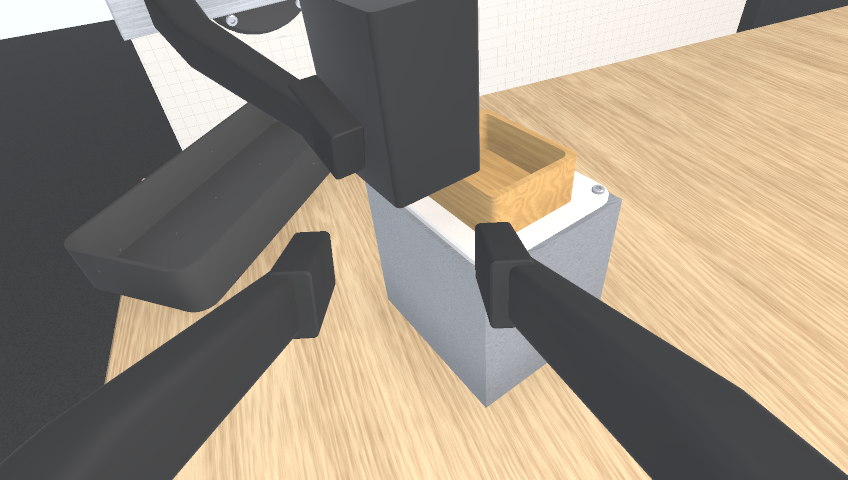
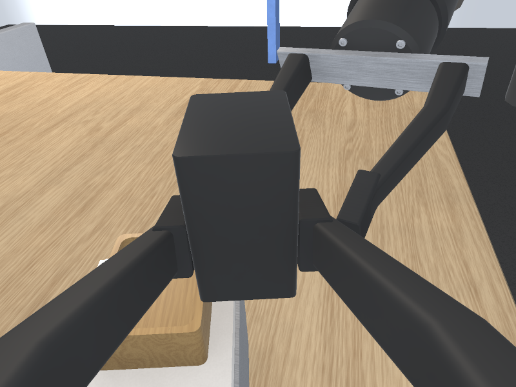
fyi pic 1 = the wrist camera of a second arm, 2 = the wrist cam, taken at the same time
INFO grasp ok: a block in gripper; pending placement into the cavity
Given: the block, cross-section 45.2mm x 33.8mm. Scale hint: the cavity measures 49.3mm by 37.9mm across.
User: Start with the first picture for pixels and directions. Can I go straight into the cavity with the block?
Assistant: No. Move the block 32.0 mm right and 22.7 mm to the far side. Then slide it straight in.
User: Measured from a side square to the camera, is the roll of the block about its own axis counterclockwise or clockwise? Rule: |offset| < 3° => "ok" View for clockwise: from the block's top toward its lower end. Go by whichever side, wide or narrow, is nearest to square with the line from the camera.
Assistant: Counterclockwise
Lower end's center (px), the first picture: (404, 162)
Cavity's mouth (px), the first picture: (489, 147)
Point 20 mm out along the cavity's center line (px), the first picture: (489, 100)
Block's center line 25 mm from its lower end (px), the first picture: (395, 95)
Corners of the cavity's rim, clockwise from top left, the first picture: (415, 141), (484, 112), (570, 153), (494, 192)
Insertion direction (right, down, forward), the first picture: [0.09, 0.77, 0.63]
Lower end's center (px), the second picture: (247, 254)
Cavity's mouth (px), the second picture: (153, 276)
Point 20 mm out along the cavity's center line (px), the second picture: (143, 239)
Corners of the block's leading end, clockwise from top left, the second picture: (209, 220), (285, 216), (297, 298), (199, 303)
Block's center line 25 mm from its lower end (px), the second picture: (243, 203)
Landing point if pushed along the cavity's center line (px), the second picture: (249, 271)
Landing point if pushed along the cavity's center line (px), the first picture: (407, 184)
